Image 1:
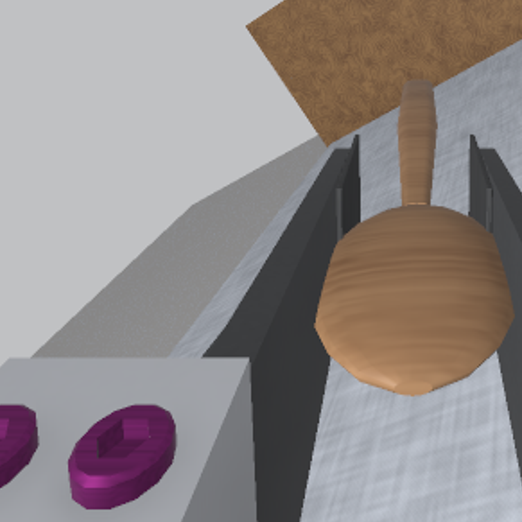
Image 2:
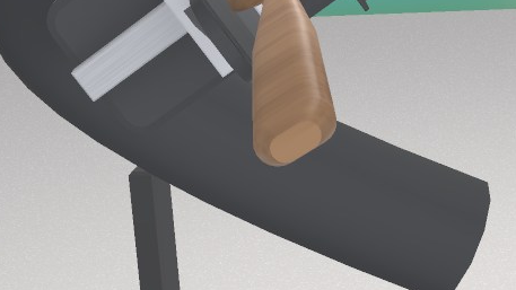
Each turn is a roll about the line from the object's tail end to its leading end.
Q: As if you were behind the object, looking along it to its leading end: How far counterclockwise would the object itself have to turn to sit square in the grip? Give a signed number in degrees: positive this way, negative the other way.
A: -3
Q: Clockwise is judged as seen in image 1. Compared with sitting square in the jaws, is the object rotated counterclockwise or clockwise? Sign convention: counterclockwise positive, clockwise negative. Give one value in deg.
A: 3
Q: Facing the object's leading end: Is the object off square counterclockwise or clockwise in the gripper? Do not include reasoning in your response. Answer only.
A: clockwise
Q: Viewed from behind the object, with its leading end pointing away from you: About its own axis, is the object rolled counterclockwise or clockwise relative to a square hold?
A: counterclockwise
